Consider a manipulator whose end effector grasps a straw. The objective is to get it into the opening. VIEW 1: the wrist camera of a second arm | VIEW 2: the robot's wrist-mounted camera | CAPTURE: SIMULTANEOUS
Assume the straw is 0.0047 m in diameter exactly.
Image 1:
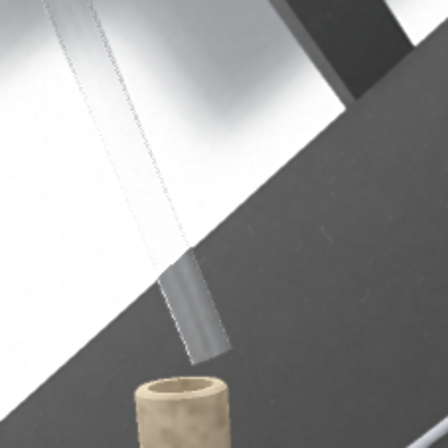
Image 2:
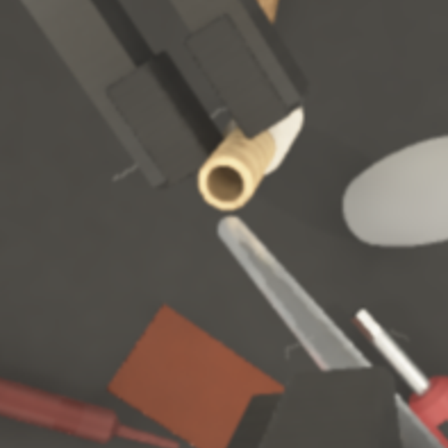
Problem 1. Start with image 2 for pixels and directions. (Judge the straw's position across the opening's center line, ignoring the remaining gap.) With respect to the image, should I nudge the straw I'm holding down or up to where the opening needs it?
up

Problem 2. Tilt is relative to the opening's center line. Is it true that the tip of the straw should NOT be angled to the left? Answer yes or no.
yes

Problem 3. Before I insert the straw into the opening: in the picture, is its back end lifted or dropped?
Lifted

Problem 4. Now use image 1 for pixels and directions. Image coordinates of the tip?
(212, 356)

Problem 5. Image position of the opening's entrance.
(180, 385)

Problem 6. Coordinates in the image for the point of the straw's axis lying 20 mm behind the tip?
(140, 180)

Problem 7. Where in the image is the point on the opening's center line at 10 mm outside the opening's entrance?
(172, 288)

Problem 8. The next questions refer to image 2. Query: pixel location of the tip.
(231, 229)

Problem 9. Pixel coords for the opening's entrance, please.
(225, 183)

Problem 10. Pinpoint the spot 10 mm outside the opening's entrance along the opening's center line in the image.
(215, 198)

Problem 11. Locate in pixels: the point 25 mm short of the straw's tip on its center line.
(255, 258)

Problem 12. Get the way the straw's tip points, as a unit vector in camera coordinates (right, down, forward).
[-0.33, -0.33, 0.89]

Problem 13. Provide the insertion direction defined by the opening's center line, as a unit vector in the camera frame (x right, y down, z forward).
[0.00, -0.42, 0.91]

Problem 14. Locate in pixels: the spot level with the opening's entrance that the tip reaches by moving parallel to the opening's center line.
(232, 227)

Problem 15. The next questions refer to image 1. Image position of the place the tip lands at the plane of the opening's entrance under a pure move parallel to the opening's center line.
(213, 370)

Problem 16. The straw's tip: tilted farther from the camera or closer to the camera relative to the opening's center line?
Closer
